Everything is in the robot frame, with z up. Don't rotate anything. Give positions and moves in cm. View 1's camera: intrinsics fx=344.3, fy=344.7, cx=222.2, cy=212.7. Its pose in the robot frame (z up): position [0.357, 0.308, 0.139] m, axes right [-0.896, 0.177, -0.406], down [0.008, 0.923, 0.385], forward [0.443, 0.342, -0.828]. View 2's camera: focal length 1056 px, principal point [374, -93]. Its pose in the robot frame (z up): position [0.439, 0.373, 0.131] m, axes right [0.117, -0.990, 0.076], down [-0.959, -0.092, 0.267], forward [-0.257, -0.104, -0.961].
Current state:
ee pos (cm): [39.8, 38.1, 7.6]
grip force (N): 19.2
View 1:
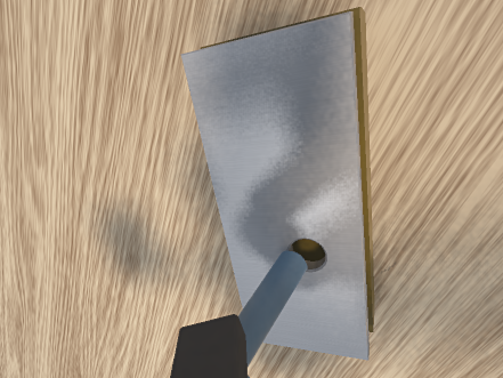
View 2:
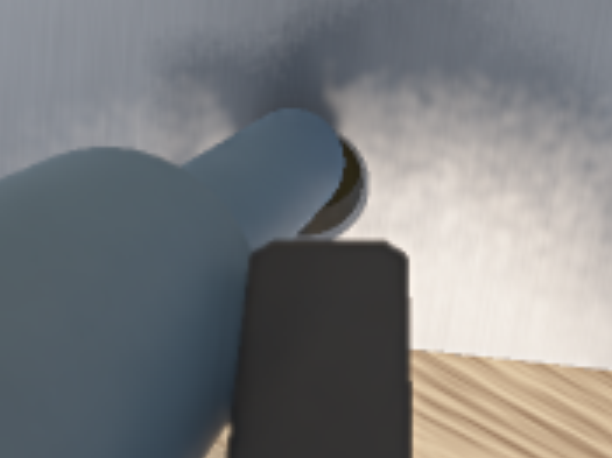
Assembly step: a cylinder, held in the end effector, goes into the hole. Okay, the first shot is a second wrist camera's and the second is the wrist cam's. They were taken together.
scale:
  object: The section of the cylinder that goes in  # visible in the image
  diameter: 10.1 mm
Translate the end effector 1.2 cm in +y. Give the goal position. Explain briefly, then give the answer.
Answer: Now at [39.8, 38.1, 7.6]
Move by [0.0, 1.2, 0.0]
x: 39.8 + 0.0 = 39.8
y: 38.1 + 1.2 = 39.3
z: 7.6 + 0.0 = 7.6
So: [39.8, 39.3, 7.6]

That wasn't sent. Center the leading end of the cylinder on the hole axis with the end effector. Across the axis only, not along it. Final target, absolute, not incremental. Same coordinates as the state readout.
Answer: [39.4, 38.0, 7.6]
